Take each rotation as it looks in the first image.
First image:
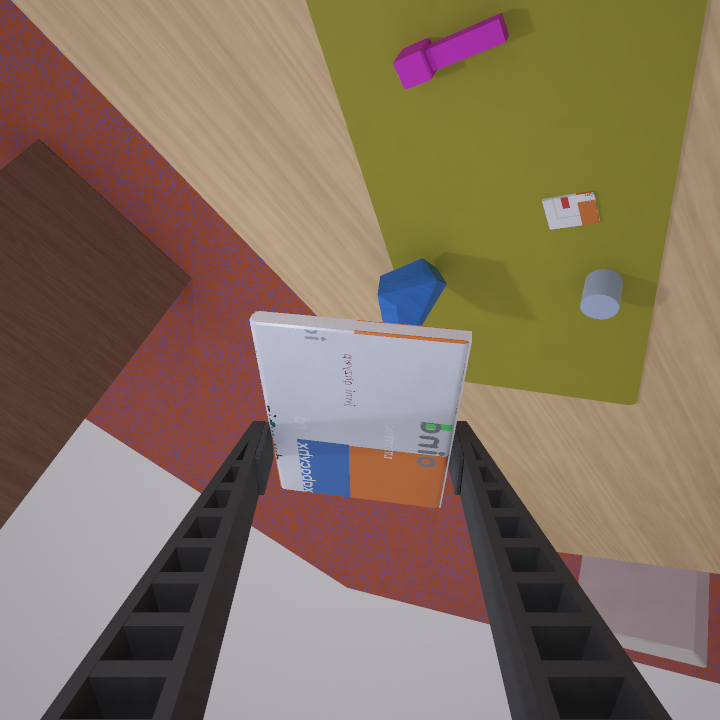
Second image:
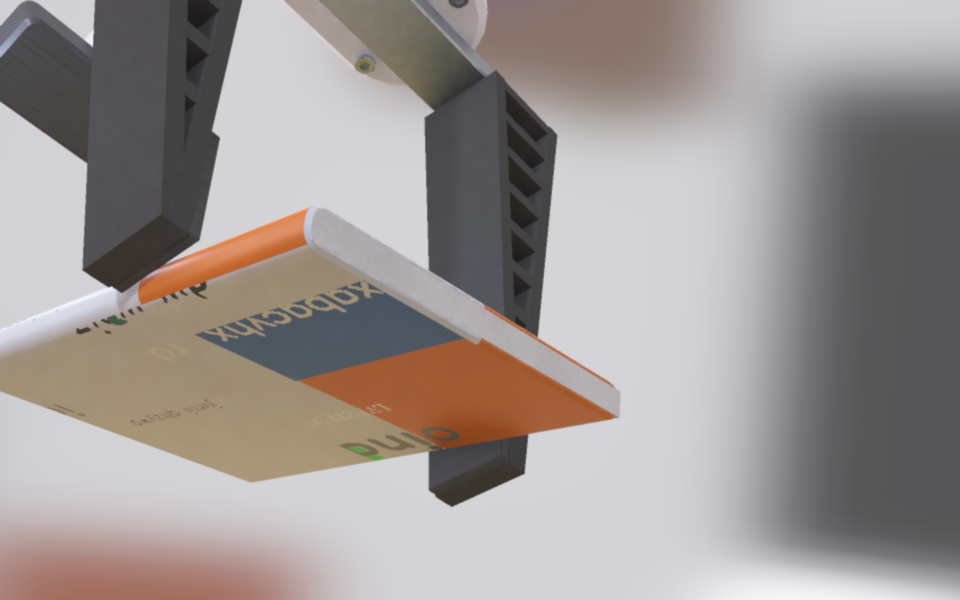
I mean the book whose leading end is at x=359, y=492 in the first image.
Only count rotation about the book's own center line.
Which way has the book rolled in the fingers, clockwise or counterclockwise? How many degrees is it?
Clockwise, 8 deg

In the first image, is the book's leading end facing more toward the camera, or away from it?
Away

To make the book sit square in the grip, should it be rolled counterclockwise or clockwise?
Counterclockwise
